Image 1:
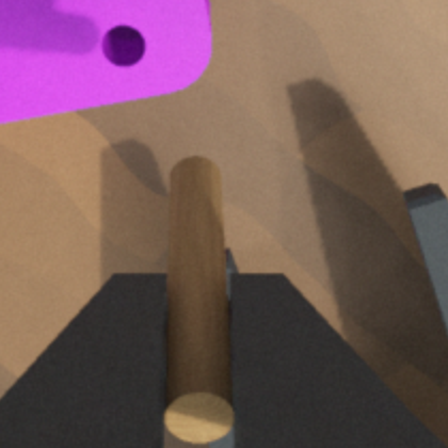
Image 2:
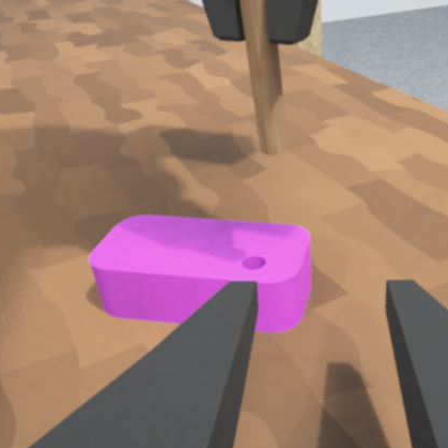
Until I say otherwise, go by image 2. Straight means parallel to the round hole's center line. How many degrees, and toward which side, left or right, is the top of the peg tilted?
3 degrees, left

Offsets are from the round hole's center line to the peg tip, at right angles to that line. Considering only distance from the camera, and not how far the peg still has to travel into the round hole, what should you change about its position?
Move it farther from the camera

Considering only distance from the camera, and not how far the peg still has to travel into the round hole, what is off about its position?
It is too close to the camera

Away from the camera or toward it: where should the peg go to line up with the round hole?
Away from it

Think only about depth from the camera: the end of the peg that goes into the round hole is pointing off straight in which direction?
Away from the camera

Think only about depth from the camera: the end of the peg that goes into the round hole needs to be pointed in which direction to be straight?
Toward the camera

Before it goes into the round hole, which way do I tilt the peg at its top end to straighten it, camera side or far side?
Far side

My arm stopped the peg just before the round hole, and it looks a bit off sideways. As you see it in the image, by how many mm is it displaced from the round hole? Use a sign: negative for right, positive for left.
-7.8 mm

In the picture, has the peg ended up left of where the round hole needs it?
No

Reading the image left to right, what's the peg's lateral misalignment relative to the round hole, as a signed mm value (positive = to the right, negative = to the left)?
+7.8 mm
